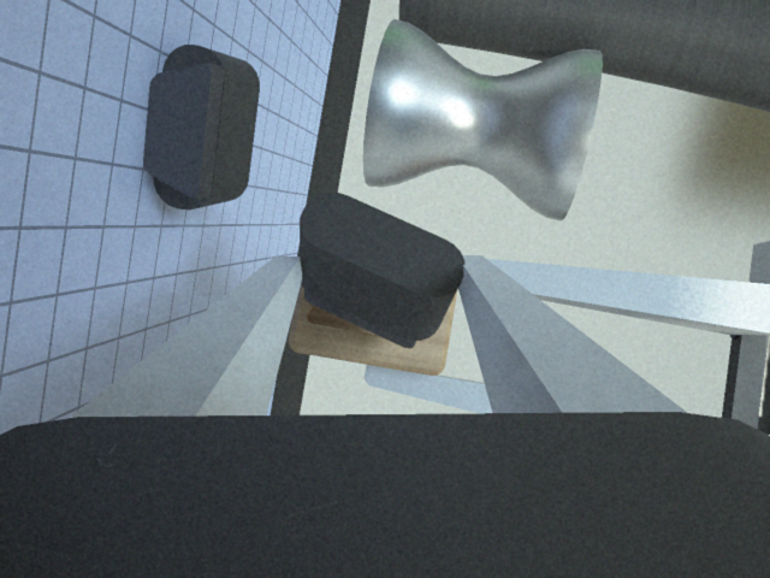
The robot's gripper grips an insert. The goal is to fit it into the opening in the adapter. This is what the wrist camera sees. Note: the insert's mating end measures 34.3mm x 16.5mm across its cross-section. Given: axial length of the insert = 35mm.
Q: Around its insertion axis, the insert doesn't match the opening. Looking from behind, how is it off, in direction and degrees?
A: Clockwise by 17°

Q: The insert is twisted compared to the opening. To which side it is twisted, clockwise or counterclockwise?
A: Clockwise

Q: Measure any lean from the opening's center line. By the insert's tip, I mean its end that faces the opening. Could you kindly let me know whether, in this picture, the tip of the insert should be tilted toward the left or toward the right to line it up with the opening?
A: The tip should be tilted toward the right.

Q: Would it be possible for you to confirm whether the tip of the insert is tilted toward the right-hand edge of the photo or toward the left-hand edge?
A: It is tilted toward the left-hand edge.

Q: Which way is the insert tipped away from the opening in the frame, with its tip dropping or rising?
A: dropping

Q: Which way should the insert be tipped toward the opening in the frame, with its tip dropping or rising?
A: rising
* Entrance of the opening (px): [366, 304]
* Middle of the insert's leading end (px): [368, 303]
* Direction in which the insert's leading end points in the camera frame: [-0.12, 0.46, 0.88]

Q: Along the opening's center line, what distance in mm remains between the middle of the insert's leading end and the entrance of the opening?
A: Unclear when looking along the axis: about 0 to 20 mm. A side view would help.
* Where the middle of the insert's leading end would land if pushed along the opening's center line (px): [366, 304]
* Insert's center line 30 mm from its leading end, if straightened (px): [374, 298]
